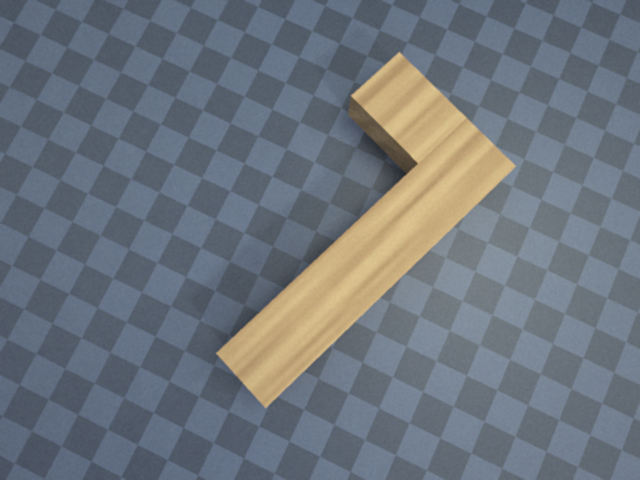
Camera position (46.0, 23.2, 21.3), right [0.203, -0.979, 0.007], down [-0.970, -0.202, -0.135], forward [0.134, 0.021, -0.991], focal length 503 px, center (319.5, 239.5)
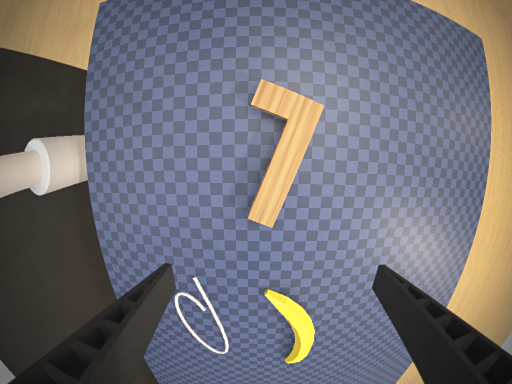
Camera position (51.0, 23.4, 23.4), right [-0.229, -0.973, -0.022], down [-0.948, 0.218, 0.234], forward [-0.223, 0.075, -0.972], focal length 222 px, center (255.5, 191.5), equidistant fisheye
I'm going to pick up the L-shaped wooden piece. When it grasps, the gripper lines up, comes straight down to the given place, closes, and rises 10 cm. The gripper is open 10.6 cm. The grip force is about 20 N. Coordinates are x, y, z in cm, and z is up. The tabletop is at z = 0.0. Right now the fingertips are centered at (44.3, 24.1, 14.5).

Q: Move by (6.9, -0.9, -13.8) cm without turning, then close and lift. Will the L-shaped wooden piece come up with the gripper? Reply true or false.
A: true

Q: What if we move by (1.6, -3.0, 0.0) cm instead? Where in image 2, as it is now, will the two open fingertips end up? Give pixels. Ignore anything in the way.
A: (220, 240) and (421, 236)

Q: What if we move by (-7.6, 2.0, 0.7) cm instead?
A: (192, 367) and (344, 367)

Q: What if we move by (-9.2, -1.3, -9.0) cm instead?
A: (249, 295) and (348, 292)

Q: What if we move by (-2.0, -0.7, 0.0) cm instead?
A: (198, 303) and (383, 298)
